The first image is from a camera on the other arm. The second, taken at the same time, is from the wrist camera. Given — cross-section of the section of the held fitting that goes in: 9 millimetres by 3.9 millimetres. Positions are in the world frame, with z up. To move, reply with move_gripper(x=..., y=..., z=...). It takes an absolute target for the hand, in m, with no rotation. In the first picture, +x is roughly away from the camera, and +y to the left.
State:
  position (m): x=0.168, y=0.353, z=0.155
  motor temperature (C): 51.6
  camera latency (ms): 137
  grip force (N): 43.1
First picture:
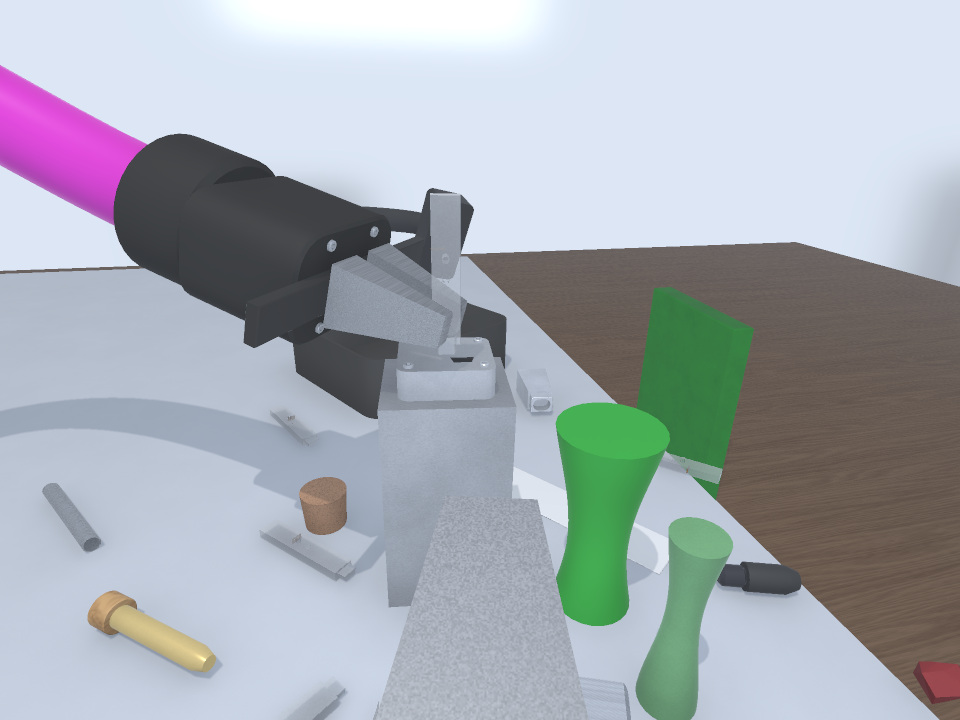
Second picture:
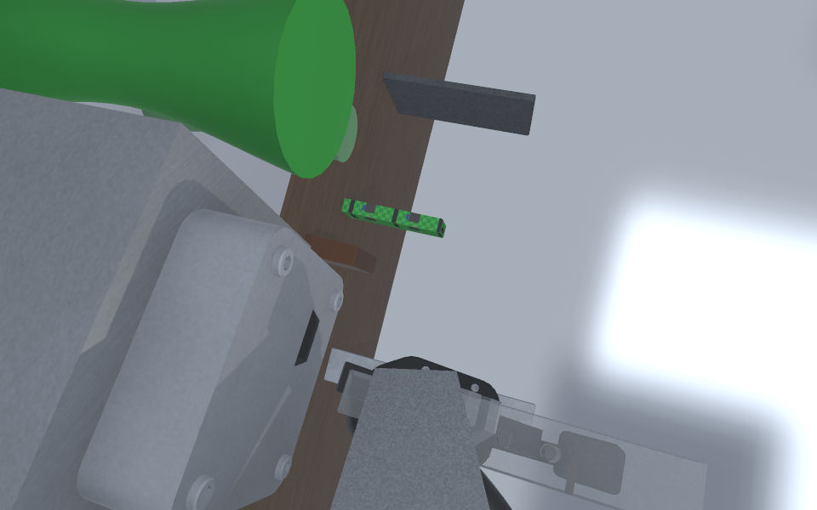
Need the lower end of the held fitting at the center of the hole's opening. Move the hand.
move_gripper(x=0.179, y=0.346, z=0.147)
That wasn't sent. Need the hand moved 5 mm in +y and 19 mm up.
move_gripper(x=0.168, y=0.358, z=0.174)
